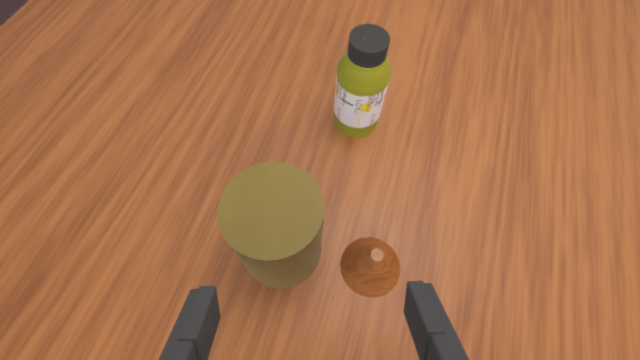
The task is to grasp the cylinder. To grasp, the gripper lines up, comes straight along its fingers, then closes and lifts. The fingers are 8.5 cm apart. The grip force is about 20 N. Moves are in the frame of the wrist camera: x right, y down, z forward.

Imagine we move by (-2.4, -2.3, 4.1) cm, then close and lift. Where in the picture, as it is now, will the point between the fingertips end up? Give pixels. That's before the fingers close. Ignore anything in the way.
(272, 235)

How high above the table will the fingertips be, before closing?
6.3 cm

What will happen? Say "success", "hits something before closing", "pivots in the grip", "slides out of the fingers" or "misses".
success

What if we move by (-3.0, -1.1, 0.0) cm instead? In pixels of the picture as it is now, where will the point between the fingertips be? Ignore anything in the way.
(246, 276)

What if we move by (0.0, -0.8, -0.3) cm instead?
(312, 283)
